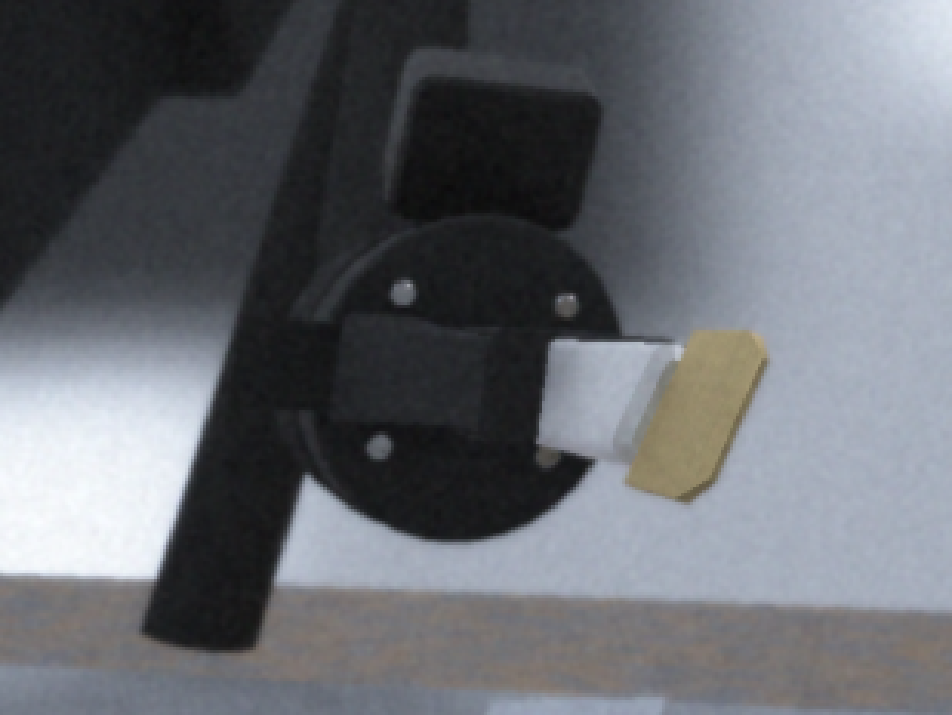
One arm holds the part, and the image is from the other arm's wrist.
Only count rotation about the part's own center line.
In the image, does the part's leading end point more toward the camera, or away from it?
Toward

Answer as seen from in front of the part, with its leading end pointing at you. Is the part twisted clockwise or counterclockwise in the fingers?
Clockwise
